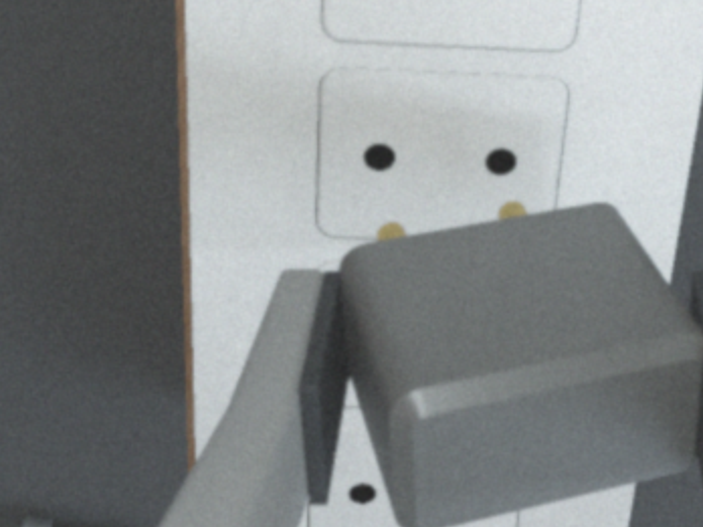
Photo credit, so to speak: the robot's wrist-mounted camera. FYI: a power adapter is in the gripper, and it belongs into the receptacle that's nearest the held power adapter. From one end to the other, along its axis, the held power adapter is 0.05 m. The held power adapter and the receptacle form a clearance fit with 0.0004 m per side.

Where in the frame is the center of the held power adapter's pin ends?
(450, 221)
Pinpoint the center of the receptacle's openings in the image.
(440, 159)
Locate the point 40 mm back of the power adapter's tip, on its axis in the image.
(534, 392)
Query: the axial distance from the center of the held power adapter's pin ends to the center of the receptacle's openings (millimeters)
8.9 mm
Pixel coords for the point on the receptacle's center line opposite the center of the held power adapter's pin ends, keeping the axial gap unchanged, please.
(442, 189)
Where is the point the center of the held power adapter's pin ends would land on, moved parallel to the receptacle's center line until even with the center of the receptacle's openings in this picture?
(448, 190)
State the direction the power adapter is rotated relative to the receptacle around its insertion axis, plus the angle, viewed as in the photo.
counterclockwise, 5°
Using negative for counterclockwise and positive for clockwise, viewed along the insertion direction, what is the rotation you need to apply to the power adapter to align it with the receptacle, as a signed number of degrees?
+5°
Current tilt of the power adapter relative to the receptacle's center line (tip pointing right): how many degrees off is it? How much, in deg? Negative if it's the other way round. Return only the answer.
-13
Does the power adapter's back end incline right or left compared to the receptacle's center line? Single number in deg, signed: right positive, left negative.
13
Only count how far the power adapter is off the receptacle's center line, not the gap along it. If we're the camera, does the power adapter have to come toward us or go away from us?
toward us
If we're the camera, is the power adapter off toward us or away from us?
away from us
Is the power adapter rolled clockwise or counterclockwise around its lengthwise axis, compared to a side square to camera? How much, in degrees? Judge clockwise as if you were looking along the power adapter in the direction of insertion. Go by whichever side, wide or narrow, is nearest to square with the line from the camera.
Clockwise, 20 degrees
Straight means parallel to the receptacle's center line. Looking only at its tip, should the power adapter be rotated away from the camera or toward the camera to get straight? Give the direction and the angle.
Away from the camera, 2°
